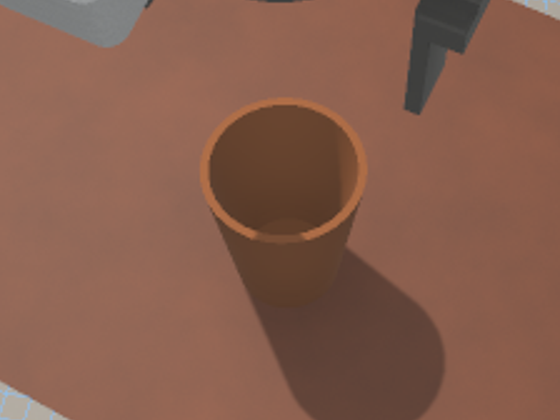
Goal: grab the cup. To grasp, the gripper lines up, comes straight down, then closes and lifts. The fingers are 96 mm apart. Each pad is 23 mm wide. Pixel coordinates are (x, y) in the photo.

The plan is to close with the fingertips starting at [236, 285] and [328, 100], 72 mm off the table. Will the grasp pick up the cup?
Yes
